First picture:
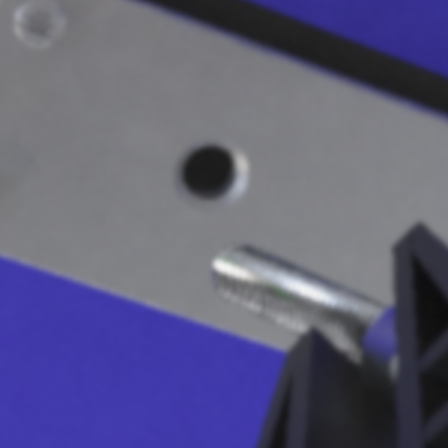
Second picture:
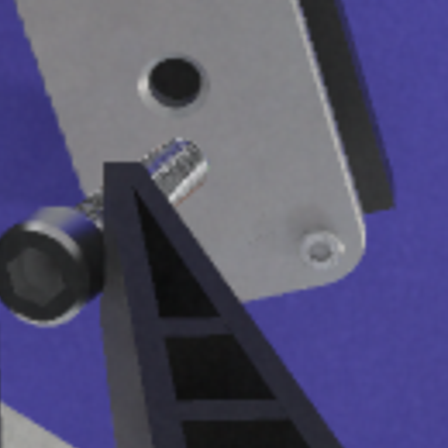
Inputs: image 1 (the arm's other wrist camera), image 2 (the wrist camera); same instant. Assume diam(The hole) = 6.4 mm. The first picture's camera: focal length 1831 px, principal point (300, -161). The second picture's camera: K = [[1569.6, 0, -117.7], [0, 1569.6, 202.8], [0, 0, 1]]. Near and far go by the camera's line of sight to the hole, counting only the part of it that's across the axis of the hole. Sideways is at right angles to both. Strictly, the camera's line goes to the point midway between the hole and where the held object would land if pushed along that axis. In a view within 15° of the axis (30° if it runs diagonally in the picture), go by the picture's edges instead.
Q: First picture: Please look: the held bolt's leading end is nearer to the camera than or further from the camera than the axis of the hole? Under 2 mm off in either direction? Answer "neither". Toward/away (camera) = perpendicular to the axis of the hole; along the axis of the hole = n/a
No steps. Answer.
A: neither
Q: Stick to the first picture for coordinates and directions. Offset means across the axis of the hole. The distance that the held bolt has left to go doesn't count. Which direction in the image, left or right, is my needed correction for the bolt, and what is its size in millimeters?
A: Right, 2.8 mm
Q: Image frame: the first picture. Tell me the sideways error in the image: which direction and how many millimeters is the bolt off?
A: Left, 2.8 mm
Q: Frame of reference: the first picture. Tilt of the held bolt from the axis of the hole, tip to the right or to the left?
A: Left
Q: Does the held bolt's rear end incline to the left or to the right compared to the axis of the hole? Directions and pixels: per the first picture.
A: Right
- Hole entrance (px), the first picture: (211, 175)
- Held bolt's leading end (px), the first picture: (237, 271)
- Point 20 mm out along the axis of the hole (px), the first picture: (246, 231)
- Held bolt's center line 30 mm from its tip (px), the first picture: (392, 347)
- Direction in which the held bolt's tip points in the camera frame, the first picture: [-0.46, 0.00, 0.89]
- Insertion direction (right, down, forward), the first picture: [-0.22, -0.11, 0.97]
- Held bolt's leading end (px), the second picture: (182, 164)
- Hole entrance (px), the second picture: (173, 86)
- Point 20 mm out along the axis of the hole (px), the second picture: (156, 151)
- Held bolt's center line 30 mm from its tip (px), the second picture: (72, 248)
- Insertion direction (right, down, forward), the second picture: [0.26, -0.42, 0.87]
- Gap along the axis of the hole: 24.3 mm
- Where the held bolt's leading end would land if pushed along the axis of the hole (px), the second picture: (200, 83)
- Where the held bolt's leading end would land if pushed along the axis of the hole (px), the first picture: (196, 199)
